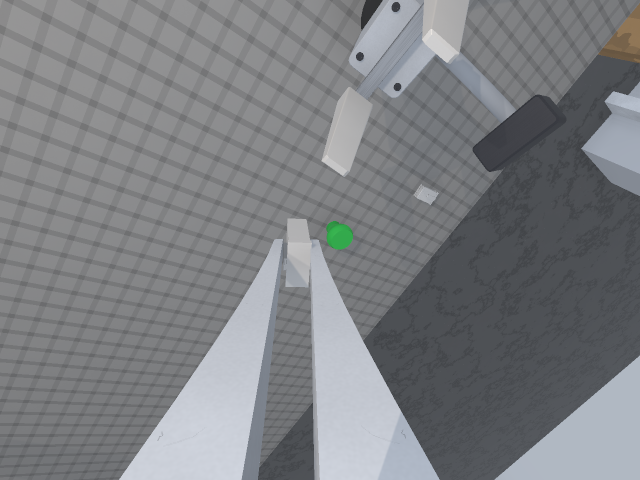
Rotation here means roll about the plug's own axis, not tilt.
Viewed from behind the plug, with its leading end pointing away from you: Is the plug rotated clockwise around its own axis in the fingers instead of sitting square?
Yes
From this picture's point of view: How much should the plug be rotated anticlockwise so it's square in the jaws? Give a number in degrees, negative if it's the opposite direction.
3
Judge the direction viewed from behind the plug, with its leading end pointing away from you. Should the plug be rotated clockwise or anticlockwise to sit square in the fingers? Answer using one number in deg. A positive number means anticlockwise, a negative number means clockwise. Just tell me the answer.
3
